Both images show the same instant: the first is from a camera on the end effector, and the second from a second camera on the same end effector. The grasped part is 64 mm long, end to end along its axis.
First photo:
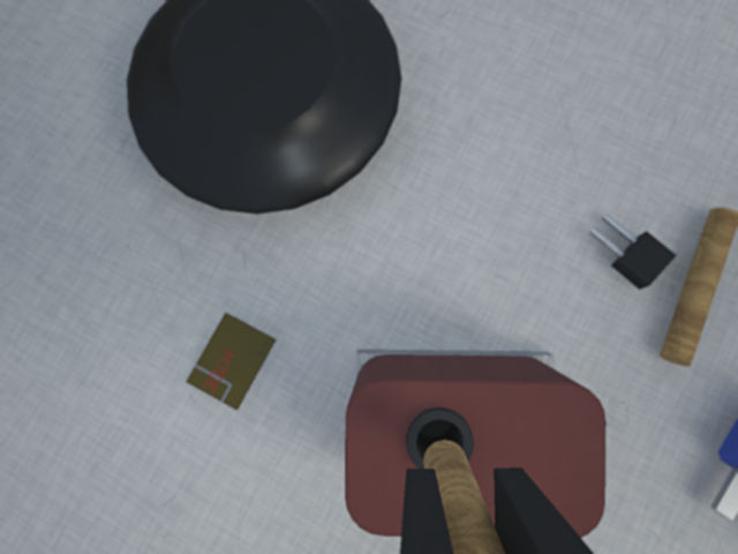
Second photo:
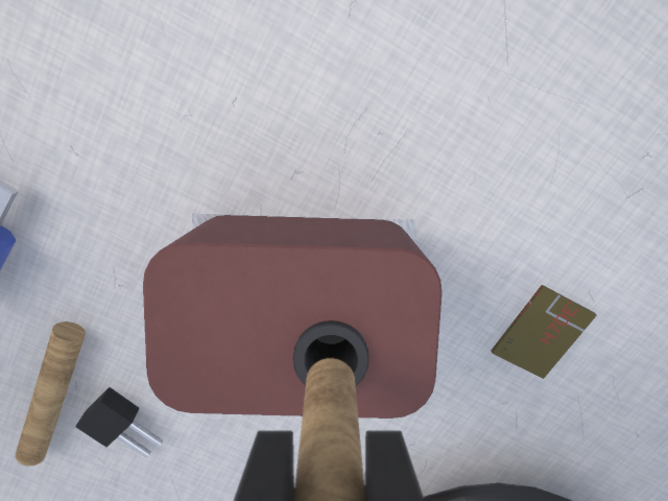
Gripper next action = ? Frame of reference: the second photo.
It's lined up and straight, so slide it straight in.

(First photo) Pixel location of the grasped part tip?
(445, 461)

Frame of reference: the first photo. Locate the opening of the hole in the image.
(440, 443)

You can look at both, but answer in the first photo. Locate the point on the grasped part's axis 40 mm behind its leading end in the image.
(465, 532)

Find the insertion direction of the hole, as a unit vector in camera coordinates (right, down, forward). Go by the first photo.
[0.04, -0.01, 1.00]

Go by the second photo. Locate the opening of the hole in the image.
(331, 360)

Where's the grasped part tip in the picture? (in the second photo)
(330, 381)

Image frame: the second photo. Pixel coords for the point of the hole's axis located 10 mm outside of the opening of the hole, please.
(330, 377)

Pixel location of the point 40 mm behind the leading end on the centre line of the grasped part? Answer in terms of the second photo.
(329, 491)

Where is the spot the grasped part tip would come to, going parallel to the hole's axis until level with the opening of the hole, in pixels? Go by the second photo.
(330, 357)

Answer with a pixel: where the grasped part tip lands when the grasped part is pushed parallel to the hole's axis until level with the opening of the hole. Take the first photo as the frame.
(440, 445)
